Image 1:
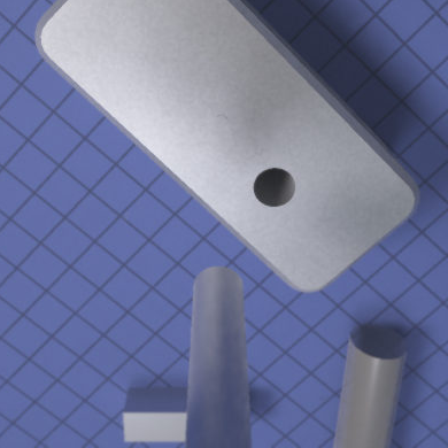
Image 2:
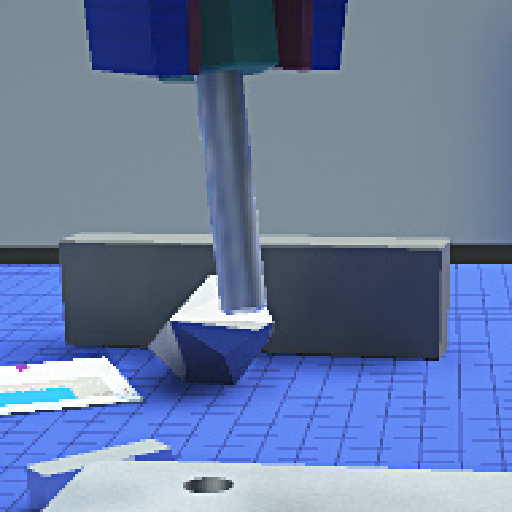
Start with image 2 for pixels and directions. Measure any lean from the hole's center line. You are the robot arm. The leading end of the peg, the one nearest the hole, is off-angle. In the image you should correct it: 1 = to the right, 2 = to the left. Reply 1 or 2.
2
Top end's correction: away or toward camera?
toward
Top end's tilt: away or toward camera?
away
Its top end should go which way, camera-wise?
Toward the camera.
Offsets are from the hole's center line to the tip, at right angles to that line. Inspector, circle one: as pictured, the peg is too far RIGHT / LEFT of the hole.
Right
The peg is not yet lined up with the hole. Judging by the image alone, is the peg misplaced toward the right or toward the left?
Toward the right
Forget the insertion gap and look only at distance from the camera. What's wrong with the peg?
Too far from the camera.
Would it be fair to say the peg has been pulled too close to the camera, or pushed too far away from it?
pushed
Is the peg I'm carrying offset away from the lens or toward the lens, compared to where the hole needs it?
It's offset away from the lens.
